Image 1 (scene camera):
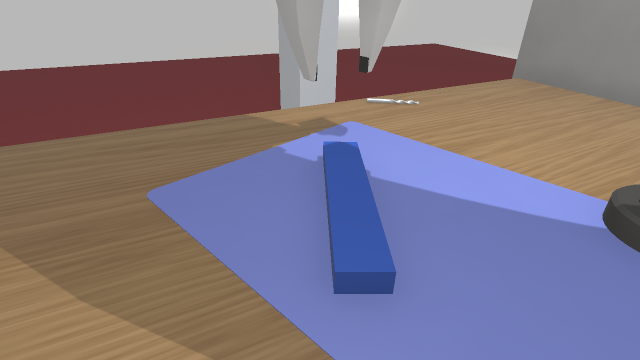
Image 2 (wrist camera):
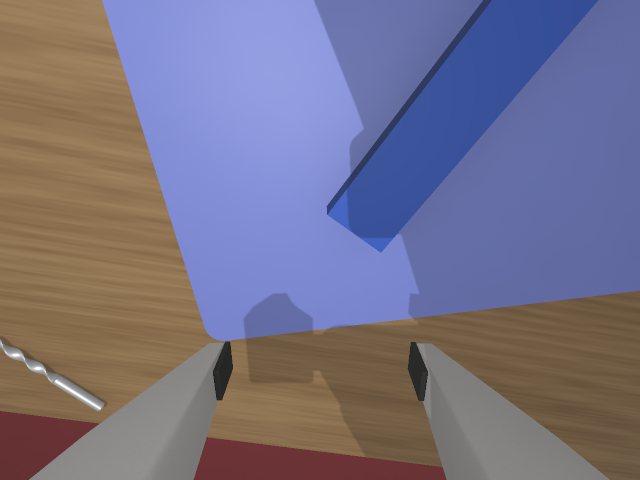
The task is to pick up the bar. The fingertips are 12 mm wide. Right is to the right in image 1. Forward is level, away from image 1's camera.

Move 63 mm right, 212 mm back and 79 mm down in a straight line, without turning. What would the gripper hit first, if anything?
The bar
